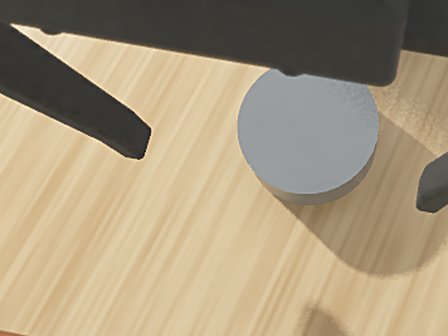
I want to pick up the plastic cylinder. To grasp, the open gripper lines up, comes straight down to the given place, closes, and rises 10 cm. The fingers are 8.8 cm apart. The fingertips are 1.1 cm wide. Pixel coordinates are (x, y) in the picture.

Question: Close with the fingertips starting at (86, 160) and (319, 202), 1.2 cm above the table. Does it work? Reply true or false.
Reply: false
